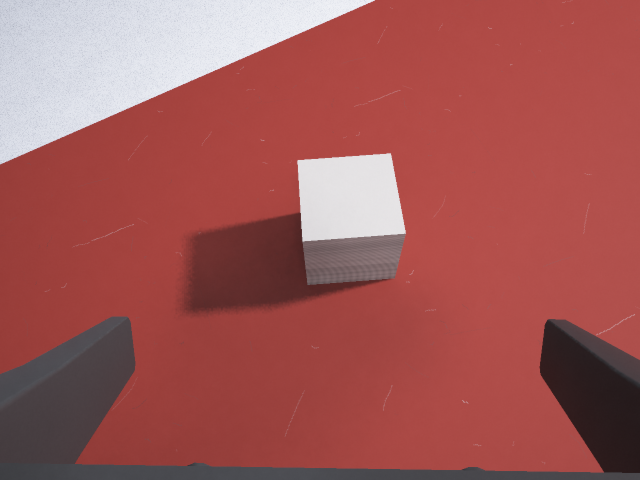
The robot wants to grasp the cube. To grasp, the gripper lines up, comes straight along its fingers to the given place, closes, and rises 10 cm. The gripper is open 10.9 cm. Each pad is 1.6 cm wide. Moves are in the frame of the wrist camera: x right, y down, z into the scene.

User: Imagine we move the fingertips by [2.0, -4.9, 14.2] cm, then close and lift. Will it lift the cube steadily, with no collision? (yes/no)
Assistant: yes

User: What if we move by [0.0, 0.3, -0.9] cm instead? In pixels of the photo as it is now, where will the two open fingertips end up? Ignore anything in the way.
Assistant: [119, 363] and [559, 367]

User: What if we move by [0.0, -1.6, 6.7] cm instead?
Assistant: [196, 268] and [465, 269]

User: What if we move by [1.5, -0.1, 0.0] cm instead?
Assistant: [188, 338] and [598, 341]

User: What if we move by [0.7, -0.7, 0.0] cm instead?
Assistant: [157, 317] and [567, 320]

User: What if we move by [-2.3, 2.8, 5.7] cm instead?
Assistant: [130, 382] and [412, 385]

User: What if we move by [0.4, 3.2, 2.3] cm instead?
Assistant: [174, 429] and [522, 434]

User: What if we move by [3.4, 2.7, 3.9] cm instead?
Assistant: [271, 396] and [588, 399]
